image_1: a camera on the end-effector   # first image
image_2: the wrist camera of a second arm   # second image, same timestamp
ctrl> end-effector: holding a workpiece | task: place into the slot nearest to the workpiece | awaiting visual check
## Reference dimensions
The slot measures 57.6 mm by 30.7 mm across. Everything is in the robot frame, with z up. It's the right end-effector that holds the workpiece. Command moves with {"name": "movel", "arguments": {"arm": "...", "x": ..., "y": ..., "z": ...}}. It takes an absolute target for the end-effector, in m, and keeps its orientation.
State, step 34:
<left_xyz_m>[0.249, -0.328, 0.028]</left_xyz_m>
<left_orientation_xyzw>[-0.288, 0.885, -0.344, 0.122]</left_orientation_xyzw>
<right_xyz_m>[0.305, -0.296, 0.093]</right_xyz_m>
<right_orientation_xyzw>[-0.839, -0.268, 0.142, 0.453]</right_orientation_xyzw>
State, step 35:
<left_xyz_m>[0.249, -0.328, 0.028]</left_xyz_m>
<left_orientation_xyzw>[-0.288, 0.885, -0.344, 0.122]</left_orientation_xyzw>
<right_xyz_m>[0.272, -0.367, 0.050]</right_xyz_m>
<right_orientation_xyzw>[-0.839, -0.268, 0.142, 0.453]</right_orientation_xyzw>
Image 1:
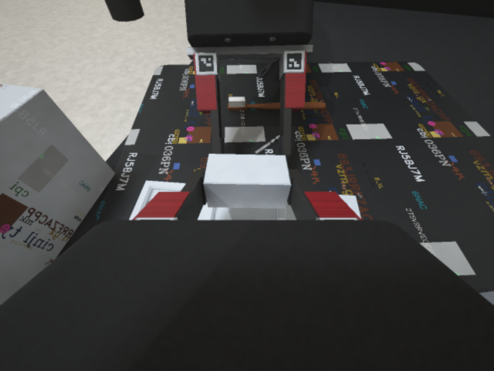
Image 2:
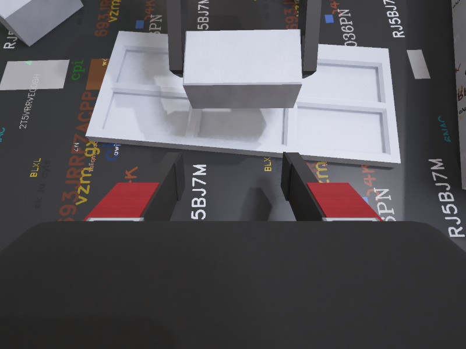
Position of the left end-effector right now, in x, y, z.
[0.249, -0.328, 0.028]
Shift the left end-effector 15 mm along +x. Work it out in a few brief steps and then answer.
Now at [0.249, -0.328, 0.028]
Move by [0.015, 0.000, 0.000]
x: 0.249 + 0.015 = 0.264
y: -0.328 + 0.000 = -0.328
z: 0.028 + 0.000 = 0.028
Answer: {"name": "movel", "arguments": {"arm": "left", "x": 0.264, "y": -0.328, "z": 0.028}}
